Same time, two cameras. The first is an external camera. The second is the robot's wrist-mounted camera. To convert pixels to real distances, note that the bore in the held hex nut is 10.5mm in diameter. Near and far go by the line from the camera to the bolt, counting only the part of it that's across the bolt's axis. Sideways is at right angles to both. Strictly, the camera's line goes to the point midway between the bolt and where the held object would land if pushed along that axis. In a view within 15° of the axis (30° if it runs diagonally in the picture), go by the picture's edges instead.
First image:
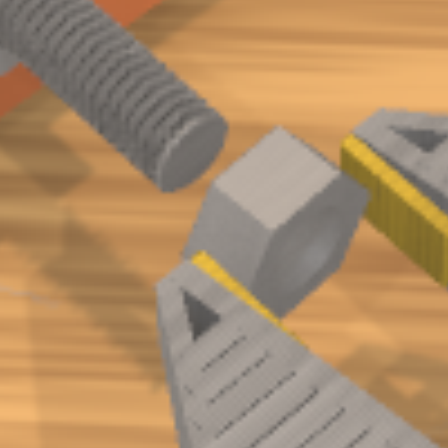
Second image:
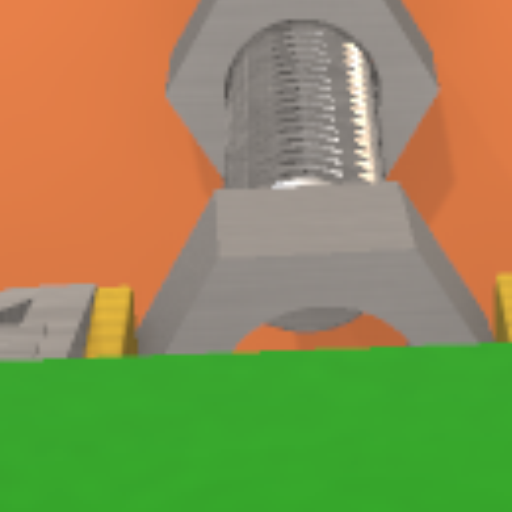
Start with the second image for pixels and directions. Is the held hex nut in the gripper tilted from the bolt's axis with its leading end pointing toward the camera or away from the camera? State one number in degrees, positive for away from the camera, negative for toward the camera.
+1
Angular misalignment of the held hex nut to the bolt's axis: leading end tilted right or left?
Left
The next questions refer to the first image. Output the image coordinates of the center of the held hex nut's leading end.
(245,200)
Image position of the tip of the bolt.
(193,155)
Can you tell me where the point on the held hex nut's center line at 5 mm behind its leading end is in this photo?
(281,229)
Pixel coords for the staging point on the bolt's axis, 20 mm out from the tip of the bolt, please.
(332,279)
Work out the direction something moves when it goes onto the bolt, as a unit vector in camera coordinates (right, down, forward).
[-0.69, -0.53, 0.50]
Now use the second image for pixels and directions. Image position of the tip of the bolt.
(307,259)
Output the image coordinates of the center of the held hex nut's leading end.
(311,323)
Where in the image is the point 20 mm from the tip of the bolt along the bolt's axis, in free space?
(312,446)
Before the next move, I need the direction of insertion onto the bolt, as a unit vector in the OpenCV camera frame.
[-0.12, -0.45, 0.88]
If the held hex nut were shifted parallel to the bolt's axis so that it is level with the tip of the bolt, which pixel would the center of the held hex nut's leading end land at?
(310,261)
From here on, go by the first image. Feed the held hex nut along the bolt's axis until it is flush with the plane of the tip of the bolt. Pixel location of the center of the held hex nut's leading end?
(195,155)
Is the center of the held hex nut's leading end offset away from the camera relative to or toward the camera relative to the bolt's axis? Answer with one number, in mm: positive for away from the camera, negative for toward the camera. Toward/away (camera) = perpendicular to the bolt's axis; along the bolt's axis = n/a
0
